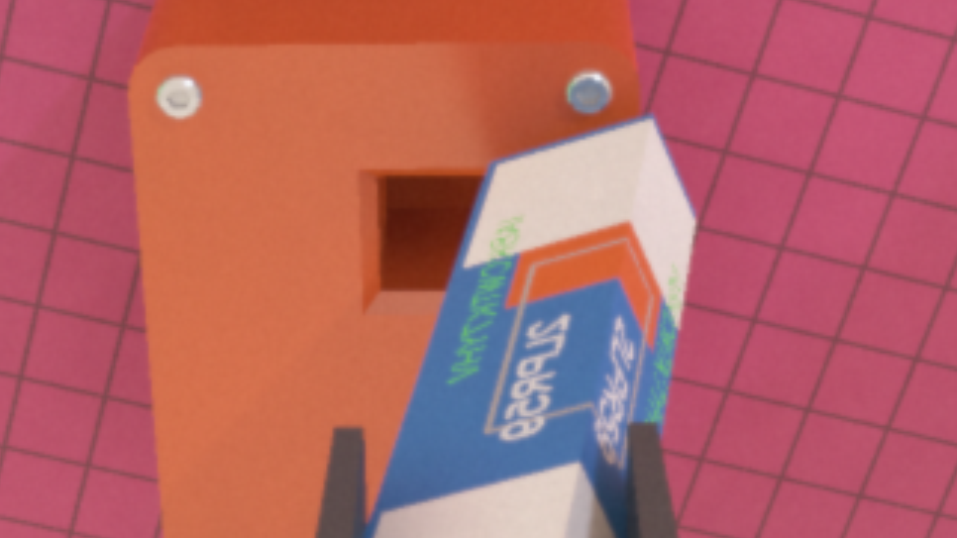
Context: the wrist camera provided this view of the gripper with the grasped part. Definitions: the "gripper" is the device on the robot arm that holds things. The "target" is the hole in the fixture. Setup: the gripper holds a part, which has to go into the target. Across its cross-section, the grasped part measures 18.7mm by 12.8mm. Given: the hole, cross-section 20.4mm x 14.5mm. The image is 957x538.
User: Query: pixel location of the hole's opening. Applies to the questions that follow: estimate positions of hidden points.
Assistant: [471, 242]

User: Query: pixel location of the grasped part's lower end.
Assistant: [593, 187]

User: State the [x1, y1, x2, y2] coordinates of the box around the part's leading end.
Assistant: [490, 112, 696, 260]

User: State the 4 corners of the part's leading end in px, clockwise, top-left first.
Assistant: [490, 161], [652, 112], [696, 214], [535, 260]

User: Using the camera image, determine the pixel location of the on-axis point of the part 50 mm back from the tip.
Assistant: [524, 467]

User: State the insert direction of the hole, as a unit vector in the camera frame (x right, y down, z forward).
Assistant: [-0.02, -0.39, 0.92]

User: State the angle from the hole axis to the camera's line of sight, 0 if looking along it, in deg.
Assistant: 30.0°

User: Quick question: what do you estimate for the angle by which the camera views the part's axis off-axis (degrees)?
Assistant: 29.9°

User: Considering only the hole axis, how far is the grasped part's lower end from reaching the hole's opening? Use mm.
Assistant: 1.9 mm

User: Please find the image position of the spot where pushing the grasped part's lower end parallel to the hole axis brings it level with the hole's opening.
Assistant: [592, 179]

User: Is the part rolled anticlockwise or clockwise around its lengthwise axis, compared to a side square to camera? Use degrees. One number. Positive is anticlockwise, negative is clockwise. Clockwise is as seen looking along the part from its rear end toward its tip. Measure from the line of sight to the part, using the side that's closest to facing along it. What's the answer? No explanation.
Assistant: 33.9

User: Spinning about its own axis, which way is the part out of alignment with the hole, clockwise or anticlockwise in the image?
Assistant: It's out anticlockwise.

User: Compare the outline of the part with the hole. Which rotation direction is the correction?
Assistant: Clockwise

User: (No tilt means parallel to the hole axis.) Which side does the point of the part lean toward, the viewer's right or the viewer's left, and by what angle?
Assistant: The viewer's right, 9.4°

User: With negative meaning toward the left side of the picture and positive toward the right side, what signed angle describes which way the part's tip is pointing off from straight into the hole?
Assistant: +9.4°

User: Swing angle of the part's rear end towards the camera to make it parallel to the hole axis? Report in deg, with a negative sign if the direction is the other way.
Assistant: 0.2

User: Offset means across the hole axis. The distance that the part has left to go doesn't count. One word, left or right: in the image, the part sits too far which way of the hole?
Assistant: right

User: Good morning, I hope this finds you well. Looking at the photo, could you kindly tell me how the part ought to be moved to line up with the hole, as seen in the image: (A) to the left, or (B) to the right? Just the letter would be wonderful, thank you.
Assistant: A

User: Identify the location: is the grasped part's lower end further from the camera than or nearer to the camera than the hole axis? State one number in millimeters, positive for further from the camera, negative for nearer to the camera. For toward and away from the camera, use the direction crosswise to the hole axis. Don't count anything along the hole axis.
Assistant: -7.1

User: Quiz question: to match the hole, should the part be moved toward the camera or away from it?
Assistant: Away from it
